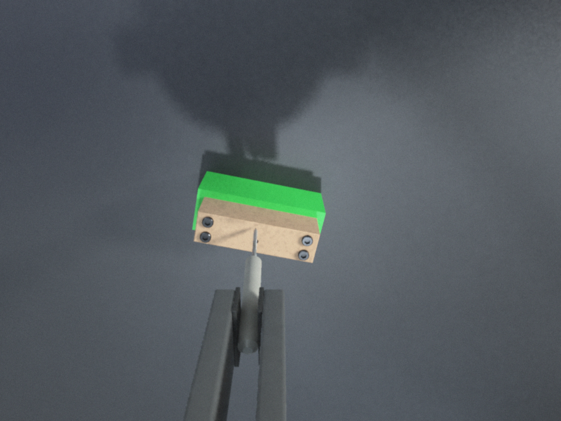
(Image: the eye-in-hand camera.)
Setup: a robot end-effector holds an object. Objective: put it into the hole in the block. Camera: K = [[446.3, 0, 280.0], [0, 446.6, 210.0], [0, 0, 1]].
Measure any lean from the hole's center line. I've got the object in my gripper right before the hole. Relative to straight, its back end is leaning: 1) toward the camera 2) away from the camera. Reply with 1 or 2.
2

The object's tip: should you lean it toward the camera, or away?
away

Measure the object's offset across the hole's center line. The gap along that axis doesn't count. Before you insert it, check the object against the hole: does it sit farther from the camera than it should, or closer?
Closer

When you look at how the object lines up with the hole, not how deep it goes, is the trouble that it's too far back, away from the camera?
No

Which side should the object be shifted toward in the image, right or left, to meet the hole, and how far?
Right, 0.9 mm

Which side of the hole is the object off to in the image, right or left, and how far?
Left, 0.9 mm

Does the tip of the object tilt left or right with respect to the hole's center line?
Left

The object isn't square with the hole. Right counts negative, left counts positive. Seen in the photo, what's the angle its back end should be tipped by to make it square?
2°

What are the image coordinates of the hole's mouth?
x=256, y=241

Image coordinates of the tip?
x=255, y=228

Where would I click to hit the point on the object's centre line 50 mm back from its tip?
x=251, y=296

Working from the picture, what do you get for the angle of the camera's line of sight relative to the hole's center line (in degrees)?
27°

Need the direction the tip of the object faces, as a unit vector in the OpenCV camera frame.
[-0.01, -0.49, 0.87]

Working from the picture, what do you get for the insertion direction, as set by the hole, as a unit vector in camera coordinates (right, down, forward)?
[0.00, -0.38, 0.92]

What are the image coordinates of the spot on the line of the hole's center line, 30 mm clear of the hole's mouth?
x=252, y=273

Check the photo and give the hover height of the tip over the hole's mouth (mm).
1.4 mm

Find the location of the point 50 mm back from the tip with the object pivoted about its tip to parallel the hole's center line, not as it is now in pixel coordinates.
x=248, y=284

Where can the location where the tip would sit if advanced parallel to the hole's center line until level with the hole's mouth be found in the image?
x=255, y=226
